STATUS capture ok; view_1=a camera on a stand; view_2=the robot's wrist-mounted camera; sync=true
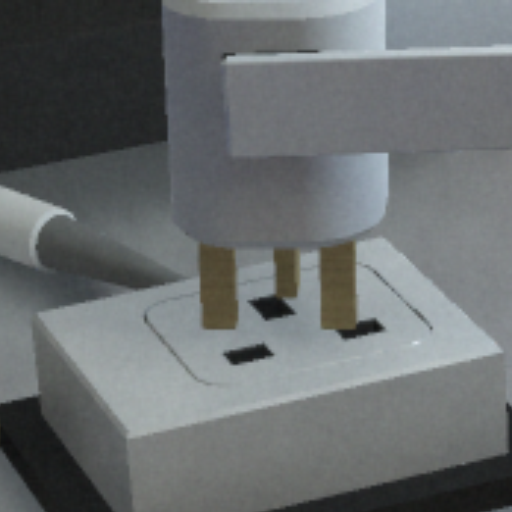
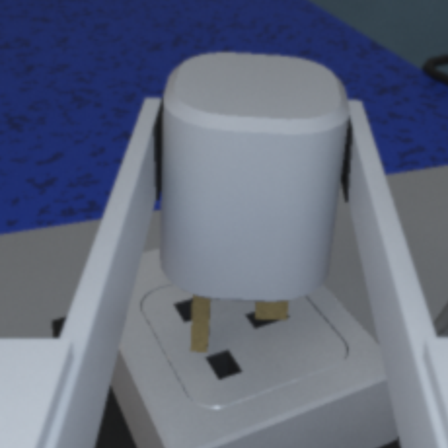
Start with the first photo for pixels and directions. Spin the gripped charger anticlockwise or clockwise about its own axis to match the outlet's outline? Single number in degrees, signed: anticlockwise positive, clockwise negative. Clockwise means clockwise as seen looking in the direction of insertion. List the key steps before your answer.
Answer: Across its tip, its midline runs from (209, 306) to (360, 307)
Matched to the outlet, that would run from (213, 319) to (355, 294)
So it's rolled about 26° clockwise
Answer: 26
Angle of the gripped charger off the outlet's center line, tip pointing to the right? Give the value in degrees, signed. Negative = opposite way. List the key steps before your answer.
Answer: Tip at (284, 306)
50 mm back along its center line: (275, 46)
If it were straight, that would be at (266, 51)
The difference has a component of 9.8 px to the right
At about 5.59 px/mm, that's 9.8 / 5.59 = 1.8 mm
Its back end leans asin(1.8 / 50) = 2° that way, so its tip points to the left
Answer: -2
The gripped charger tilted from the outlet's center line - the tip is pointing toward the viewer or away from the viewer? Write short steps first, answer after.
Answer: If it were straight, the gripped charger would be seen about 65° from end-on
It's seen about 68° from end-on
Its back end leans 68 - 65 = 3° away from the viewer, so its tip points toward the viewer
Answer: toward
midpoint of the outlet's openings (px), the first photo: (285, 322)
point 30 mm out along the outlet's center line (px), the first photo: (275, 172)
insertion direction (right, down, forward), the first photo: [0.08, 0.85, 0.52]
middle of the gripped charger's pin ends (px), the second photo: (240, 314)
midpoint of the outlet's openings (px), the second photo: (240, 324)
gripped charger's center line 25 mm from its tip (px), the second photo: (247, 230)
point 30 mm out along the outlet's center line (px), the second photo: (241, 222)
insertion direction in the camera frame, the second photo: [-0.03, 0.93, 0.36]
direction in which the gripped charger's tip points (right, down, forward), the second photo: [-0.09, 0.92, 0.39]
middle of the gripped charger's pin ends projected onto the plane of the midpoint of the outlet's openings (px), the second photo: (240, 324)
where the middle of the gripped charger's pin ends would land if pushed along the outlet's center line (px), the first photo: (285, 322)
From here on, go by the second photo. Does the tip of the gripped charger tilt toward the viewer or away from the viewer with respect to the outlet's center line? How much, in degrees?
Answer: 2° away
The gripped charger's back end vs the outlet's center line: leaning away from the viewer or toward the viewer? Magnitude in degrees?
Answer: 2° toward
